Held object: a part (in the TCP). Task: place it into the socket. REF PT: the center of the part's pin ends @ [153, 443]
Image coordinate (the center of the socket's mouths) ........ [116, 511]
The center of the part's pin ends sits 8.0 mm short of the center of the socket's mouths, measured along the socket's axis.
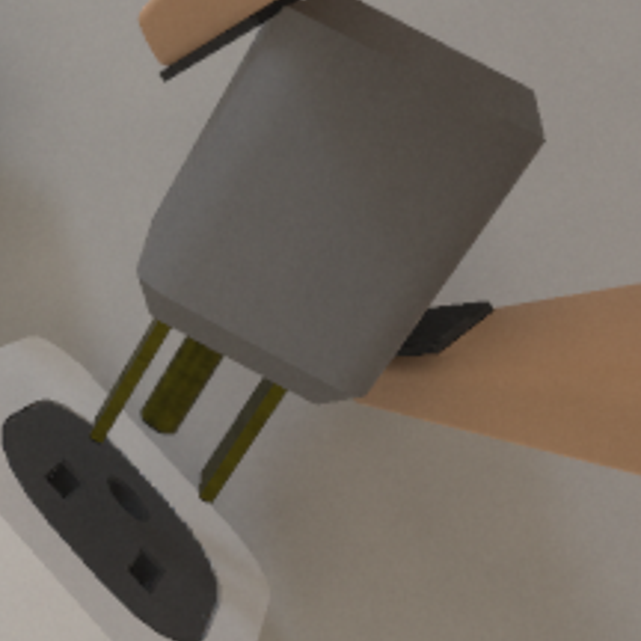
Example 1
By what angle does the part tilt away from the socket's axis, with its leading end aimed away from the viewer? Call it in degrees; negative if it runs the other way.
5
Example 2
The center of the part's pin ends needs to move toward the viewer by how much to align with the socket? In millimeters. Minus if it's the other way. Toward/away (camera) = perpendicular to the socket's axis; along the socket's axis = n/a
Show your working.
Leading end at [153, 443], socket at [116, 511]
Gap along the axis ≈ 8.0 mm
Pushed straight in, it lands at [101, 489]
Its miss has a component of 3.4 px away from the viewer
Scale that way ≈ 3.03 px/mm
Offset = 3.4 / 3.03 = 1.1 mm
Final answer: 1.1
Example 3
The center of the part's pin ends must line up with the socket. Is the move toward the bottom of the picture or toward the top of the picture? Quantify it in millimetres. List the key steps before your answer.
Leading end at [153, 443], socket at [116, 511]
Gap along the axis ≈ 8.0 mm
Pushed straight in, it lands at [101, 489]
Its miss has a component of 27.1 px toward the top of the picture
Scale that way ≈ 9.1 px/mm
Offset = 27.1 / 9.1 = 3.0 mm
Final answer: down, 3.0 mm
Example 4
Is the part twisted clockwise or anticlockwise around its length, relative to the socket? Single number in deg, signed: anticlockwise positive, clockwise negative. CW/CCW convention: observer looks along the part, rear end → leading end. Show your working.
Across its leading end, its midline runs from [95, 412] to [210, 475]
Matched to the socket, that would run from [98, 408] to [209, 480]
So it's rolled about 12° anticlockwise
Final answer: 12
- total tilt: 16°
